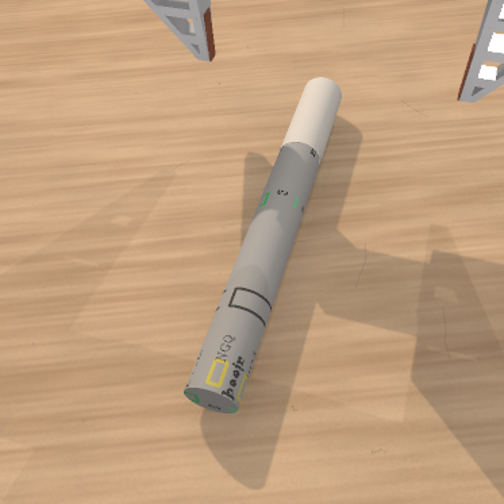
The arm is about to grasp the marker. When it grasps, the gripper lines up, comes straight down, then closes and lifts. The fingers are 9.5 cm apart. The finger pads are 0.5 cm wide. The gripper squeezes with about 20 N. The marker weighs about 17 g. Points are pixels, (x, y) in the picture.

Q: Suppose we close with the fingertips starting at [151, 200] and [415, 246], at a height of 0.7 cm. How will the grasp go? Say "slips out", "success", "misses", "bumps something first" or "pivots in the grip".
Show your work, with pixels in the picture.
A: Way in: clear.
The fingers overlap it by 0.9 cm from their tips.
Width at the pads: 1.5 cm
Once gripped, the pads press on it head-on.
Weight: about 17 g
Center of mass: [278, 215], 0.2 cm horizontally from the middle of where it's gripped
The pads can hold that.
Answer: success
